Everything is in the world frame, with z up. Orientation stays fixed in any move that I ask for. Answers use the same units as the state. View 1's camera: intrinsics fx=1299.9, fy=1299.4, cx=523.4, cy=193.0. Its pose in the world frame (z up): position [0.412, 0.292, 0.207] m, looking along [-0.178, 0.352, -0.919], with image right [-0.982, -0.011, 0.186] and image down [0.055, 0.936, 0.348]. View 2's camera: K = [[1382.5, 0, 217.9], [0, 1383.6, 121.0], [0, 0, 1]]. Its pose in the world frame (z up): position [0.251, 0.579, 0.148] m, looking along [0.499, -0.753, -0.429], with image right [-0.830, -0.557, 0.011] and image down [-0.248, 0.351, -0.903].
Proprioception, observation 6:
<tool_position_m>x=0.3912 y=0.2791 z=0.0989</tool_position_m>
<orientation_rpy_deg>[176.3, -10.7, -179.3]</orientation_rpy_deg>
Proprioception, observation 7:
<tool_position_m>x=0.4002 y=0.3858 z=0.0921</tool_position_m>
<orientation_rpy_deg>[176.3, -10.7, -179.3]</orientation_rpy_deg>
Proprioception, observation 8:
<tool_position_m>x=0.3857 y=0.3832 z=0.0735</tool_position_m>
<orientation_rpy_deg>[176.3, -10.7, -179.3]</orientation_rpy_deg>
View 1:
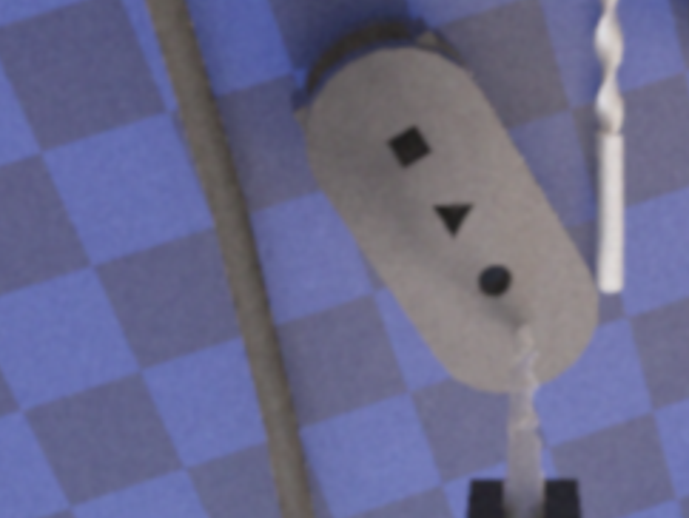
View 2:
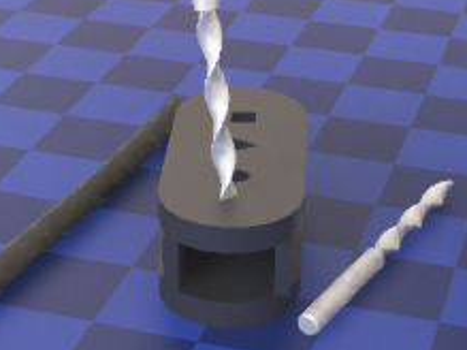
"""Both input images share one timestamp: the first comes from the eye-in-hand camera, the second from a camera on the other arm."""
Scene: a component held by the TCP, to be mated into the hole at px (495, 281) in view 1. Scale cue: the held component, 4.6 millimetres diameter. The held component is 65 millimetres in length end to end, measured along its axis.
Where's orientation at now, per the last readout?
[176.3, -10.7, -179.3]
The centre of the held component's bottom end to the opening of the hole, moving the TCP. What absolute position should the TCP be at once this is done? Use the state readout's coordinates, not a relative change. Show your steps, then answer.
Now at x=0.3857 y=0.3832 z=0.0735
Move by x=0.0045 y=-0.0096 z=-0.0010
x: 0.3857 + 0.0045 = 0.3902
y: 0.3832 - 0.0096 = 0.3736
z: 0.0735 - 0.0010 = 0.0725
Answer: x=0.3902 y=0.3736 z=0.0725
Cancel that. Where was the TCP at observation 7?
x=0.4002 y=0.3858 z=0.0921
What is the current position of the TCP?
x=0.3857 y=0.3832 z=0.0735
